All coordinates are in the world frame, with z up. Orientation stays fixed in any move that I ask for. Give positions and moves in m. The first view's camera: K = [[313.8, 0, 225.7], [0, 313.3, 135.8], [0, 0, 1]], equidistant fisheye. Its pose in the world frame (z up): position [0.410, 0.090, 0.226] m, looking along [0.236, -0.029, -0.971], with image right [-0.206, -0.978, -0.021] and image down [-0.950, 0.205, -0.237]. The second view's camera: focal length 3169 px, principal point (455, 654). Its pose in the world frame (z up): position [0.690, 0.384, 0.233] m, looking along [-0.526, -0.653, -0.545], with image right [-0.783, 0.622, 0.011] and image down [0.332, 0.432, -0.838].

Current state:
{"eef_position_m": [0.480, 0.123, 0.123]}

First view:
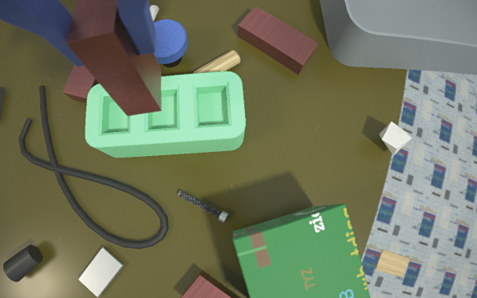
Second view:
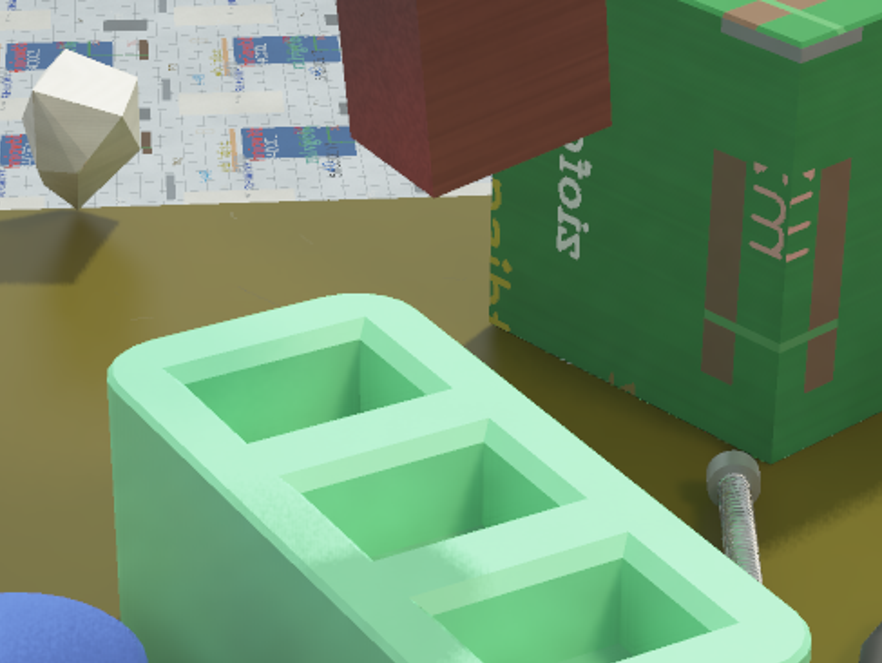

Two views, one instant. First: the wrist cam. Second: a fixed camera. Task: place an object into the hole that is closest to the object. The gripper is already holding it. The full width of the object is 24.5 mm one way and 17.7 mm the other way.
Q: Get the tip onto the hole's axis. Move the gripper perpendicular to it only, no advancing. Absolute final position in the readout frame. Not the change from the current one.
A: [0.487, 0.123, 0.123]
